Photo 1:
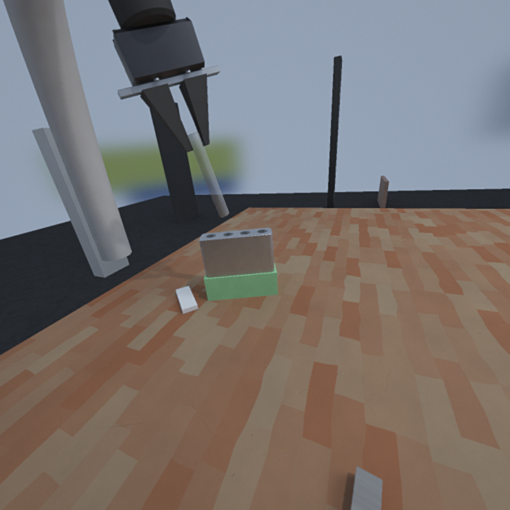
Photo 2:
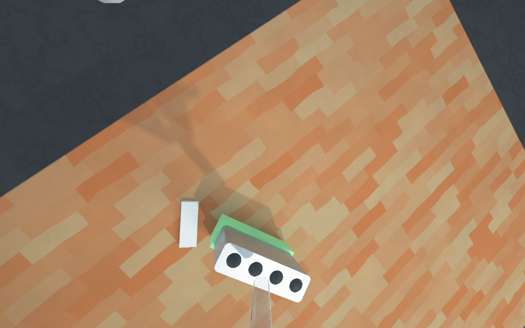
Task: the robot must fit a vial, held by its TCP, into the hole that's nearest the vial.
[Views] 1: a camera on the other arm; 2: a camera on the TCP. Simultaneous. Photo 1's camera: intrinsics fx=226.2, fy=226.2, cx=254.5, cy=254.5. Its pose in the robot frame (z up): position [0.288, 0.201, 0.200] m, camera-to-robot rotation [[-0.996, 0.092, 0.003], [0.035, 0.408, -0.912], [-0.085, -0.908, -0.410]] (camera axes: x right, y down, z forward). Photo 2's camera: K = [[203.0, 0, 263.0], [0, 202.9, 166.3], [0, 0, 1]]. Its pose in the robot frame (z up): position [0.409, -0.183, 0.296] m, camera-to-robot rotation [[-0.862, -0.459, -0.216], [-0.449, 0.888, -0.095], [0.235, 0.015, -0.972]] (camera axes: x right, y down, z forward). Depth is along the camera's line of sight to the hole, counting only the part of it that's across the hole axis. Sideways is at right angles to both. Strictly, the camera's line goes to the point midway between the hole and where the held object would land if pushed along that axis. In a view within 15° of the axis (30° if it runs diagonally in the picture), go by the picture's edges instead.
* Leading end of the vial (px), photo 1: (224,215)
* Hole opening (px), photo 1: (228,234)
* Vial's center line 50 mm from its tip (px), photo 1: (210,179)
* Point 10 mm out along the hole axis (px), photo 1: (227,227)
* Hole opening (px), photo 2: (255,269)
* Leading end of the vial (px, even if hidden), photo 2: (261,283)
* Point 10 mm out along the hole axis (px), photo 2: (257,274)
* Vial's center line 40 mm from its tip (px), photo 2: (260,317)
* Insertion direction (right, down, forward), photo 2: [-0.24, -0.02, 0.97]
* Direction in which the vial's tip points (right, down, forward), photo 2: [0.00, 0.00, 1.00]
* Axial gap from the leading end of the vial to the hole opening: 27.8 mm
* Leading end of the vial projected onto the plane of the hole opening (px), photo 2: (255,267)
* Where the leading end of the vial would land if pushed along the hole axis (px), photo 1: (227,234)
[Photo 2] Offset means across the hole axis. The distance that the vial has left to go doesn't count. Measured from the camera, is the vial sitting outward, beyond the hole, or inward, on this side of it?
Inward
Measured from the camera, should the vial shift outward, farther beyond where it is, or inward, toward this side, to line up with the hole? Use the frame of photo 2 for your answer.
Outward
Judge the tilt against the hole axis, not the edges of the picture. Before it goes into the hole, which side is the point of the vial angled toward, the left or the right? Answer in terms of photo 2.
It's angled toward the right.
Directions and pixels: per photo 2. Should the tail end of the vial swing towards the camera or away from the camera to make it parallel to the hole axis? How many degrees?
Away, 6 degrees
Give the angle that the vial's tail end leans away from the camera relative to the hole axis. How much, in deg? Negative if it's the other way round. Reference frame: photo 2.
-6
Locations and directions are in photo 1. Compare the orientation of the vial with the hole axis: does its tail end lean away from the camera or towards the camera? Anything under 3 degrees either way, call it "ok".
Towards
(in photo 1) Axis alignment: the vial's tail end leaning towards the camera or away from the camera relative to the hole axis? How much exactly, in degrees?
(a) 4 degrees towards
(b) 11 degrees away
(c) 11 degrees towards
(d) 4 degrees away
a
